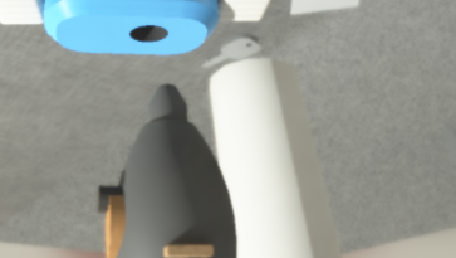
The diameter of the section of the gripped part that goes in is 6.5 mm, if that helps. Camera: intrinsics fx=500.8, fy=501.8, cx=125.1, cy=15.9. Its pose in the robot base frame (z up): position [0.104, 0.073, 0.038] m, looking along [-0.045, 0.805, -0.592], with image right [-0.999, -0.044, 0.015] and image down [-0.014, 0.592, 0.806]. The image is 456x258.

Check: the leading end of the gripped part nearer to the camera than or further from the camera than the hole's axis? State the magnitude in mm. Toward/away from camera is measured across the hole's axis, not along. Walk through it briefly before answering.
Leading end at (166, 87), hole at (148, 34)
Gap along the axis ≈ 10.7 mm
Pushed straight in, it lands at (163, 30)
Its miss has a component of 2.7 px nearer to the camera
Scale that way ≈ 2.4 px/mm
Offset = 2.7 / 2.4 = 1.1 mm
So: Nearer, 1.1 mm

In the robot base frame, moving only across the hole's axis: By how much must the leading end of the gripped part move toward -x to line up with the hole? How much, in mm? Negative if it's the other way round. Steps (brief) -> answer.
Move to the right ≈ -2.8 mm, along [-0.99, -0.12, 0.02]
Move further from the camera ≈ 1.1 mm, along [-0.12, 0.98, -0.15]
x: -2.8 × -0.99 + 1.1 × -0.12 = 2.6 mm
So: -2.6

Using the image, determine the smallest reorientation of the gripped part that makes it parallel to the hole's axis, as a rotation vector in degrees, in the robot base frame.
[0, 0, 0]

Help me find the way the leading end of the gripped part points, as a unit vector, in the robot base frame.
[0.00, -0.15, -0.99]

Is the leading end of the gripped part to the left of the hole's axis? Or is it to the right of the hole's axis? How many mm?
Right, 2.8 mm

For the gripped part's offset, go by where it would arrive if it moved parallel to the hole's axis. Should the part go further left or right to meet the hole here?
left

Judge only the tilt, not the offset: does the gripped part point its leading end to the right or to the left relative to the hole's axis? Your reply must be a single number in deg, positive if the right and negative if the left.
0

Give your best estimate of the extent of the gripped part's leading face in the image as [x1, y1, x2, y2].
[157, 83, 176, 90]

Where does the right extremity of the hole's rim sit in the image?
(168, 33)

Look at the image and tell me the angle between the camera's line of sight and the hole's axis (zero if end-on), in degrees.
64°

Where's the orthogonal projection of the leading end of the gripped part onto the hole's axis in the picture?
(150, 89)

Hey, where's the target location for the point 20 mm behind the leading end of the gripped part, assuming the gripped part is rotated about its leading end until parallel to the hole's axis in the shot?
(172, 211)

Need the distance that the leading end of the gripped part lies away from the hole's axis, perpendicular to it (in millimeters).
3.0 mm
